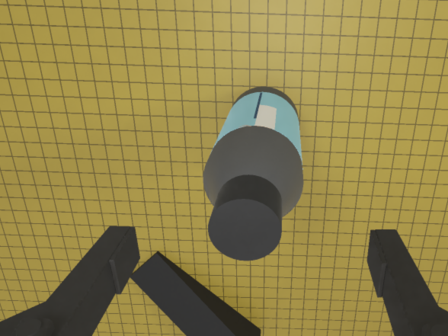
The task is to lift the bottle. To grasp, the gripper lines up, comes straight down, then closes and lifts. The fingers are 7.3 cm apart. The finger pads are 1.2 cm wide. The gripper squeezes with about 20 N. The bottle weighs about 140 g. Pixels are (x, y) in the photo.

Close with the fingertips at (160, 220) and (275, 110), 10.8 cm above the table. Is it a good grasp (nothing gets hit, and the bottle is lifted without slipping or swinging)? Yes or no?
No
